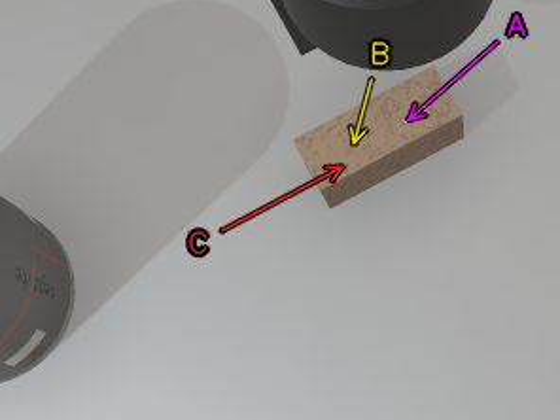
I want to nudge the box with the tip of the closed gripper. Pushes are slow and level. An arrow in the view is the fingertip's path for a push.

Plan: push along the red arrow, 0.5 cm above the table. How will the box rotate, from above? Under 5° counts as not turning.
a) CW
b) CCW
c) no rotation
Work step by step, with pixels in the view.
The push goes from (221, 230) to (342, 167).
In the view, it goes mostly right.
The center of mass is at (381, 138). Projected to the push's height, it's at (383, 145).
The push's line passes through the center of mass.
Pushing right, through the center of mass, slides it with almost no turn.
Answer: c
